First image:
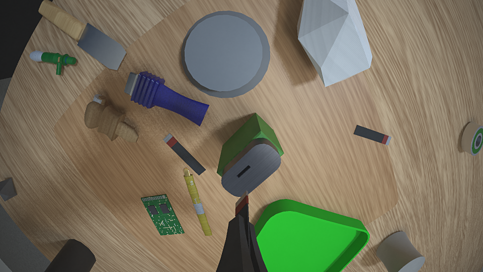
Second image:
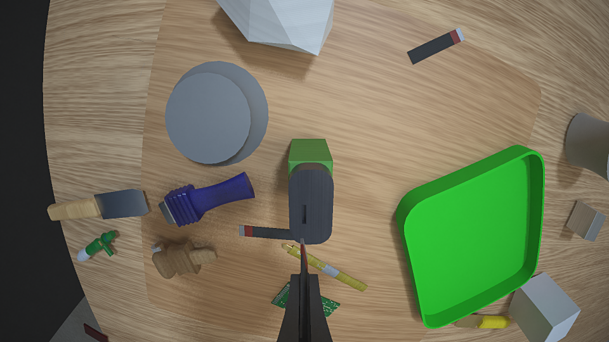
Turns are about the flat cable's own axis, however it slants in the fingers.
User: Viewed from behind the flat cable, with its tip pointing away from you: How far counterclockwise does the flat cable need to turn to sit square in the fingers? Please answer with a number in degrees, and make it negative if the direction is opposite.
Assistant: -10
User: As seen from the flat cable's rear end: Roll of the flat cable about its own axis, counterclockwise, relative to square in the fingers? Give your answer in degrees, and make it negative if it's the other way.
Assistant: 10
